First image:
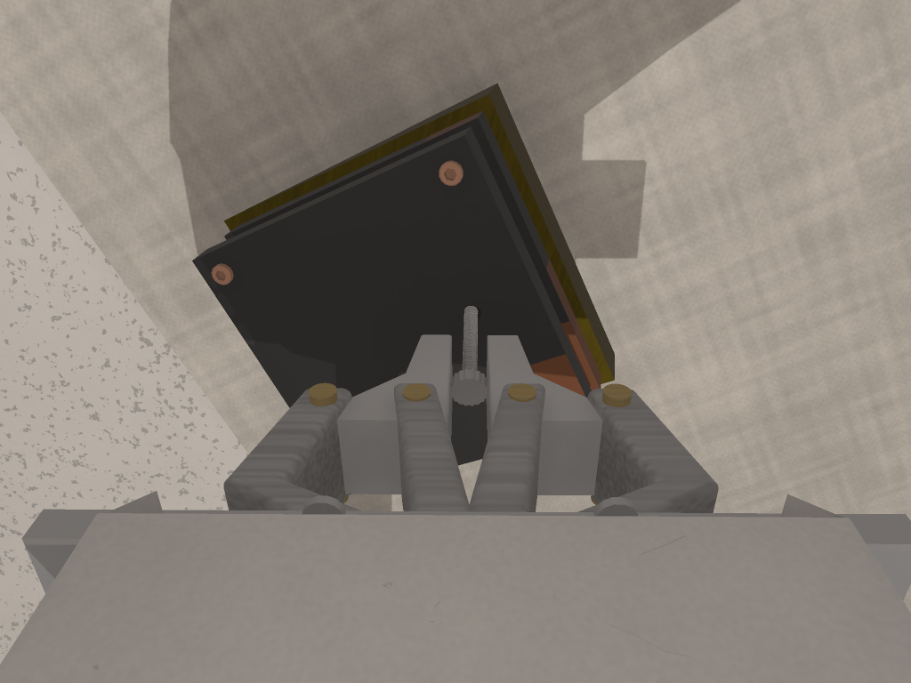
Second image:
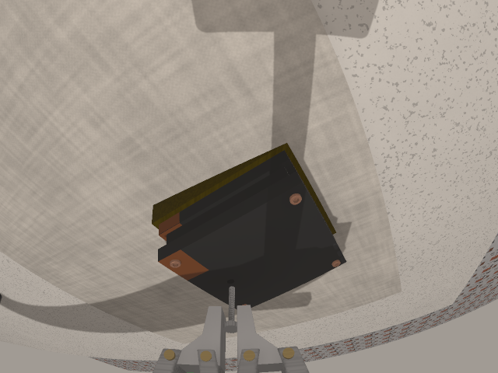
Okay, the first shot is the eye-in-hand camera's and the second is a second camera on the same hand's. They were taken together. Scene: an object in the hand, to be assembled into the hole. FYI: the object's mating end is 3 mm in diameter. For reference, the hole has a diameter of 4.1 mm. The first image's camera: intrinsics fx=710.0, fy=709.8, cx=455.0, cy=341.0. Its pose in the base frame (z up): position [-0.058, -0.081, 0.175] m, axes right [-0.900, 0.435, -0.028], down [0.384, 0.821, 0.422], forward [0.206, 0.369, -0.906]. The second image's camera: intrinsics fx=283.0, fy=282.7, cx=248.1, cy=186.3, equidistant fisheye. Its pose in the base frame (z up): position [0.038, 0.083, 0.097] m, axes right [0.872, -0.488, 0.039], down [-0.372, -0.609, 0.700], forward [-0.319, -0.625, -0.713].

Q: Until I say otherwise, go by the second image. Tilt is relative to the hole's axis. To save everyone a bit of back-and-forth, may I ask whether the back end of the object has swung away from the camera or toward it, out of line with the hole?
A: Toward
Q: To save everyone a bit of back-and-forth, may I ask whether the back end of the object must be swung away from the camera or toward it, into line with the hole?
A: Away
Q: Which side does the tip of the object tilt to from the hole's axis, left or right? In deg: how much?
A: right, 9 degrees
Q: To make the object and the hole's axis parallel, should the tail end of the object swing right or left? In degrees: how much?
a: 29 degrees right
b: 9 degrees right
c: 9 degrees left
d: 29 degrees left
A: b
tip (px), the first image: [471, 310]
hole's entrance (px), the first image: [472, 314]
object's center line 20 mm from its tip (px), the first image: [469, 374]
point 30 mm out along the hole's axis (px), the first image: [445, 389]
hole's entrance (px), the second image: [230, 281]
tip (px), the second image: [232, 288]
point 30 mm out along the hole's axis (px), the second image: [241, 335]
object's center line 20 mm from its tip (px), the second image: [231, 320]
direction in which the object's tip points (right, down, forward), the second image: [-0.03, -0.49, 0.87]
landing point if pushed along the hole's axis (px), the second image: [231, 283]
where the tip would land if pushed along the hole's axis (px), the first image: [473, 305]
